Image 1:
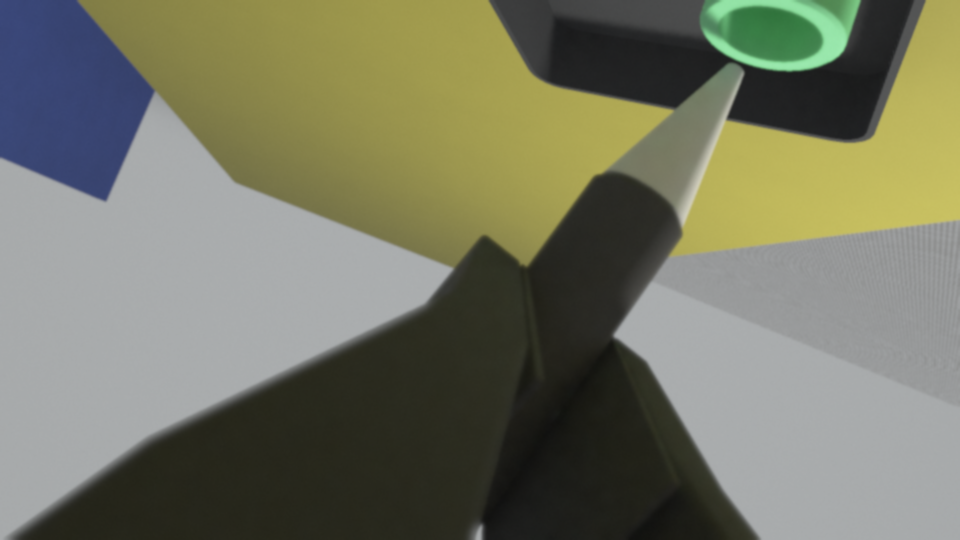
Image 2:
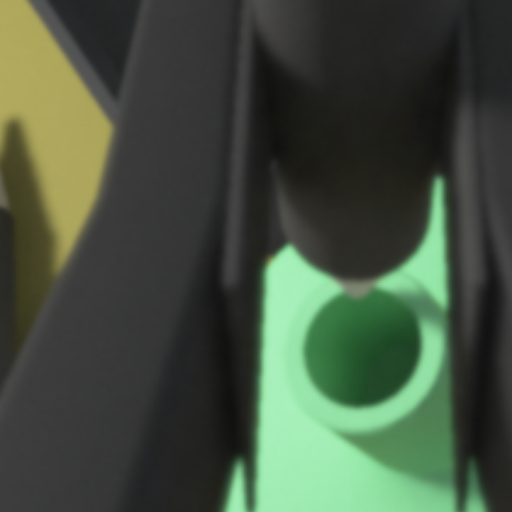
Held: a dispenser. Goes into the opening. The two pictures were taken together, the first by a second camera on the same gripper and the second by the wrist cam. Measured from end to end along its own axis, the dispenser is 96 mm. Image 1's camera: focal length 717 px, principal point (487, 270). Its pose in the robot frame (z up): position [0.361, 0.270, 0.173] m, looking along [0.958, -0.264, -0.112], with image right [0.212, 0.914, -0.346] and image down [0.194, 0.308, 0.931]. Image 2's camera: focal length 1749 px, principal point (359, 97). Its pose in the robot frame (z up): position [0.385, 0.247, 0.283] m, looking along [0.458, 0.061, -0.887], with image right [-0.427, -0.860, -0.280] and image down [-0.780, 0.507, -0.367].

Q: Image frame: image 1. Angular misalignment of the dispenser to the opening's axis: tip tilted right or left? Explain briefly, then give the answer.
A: Tip at (735, 69)
30 mm back along its center line: (595, 264)
If it were straight, that would be at (656, 299)
The difference has a component of 67.2 px left
At about 8.7 px/mm, that's 67.2 / 8.7 = 7.7 mm
Its tail end leans asin(7.7 / 30) = 15° that way, so its tip points right
So: Right

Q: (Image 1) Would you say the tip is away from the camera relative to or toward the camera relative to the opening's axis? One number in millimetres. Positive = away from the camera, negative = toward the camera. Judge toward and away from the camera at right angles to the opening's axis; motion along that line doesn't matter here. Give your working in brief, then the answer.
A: Image 1: tip at (735, 69), opening at (769, 35)
Image 2: tip at (356, 286), opening at (362, 346)
Let g be the gap along the axis, d the offset away from image 1's camera, and s the offset to the right in image 1
s ≈ -2.4 mm
In image 1 it looks 4.6 mm out along the axis: 0.87 g + 0.49 d + 0.01 s = 4.6
In image 2 it looks 4.1 mm out along the axis: 0.37 g + 0.86 d + 0.35 s = 4.1
Solving: g = 2.7 mm, d = 4.6 mm
So: +4.6

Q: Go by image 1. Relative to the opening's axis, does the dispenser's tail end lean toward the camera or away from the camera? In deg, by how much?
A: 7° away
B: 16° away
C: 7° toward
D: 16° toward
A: C

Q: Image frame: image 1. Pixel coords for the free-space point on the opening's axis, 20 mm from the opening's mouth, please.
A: (715, 194)

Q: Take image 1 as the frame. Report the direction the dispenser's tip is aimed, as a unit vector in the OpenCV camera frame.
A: [0.59, -0.79, 0.15]

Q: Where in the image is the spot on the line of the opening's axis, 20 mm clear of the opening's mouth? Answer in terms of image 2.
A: (296, 289)

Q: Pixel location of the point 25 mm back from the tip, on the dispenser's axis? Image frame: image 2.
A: (356, 195)

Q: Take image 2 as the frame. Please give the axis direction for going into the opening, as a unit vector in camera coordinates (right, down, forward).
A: [0.28, 0.37, 0.89]

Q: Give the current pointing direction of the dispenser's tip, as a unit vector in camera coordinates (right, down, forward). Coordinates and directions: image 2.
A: [0.00, 0.39, 0.92]

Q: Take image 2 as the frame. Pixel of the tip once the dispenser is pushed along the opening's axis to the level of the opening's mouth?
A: (365, 294)

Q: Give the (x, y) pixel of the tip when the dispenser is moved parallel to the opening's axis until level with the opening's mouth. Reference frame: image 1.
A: (742, 49)
